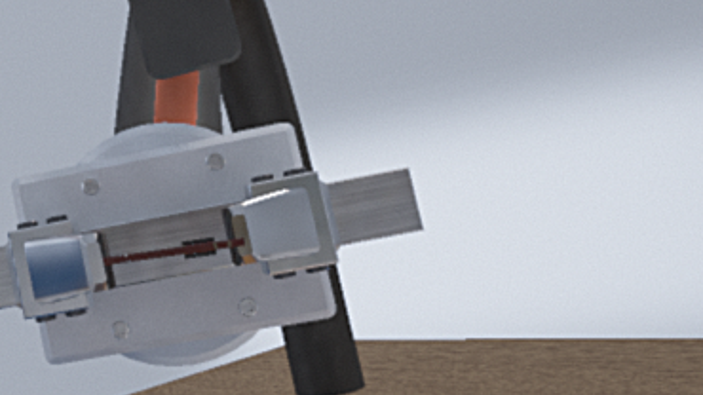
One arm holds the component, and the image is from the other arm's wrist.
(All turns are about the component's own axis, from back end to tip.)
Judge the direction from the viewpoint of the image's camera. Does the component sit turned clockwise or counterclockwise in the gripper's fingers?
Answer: Clockwise
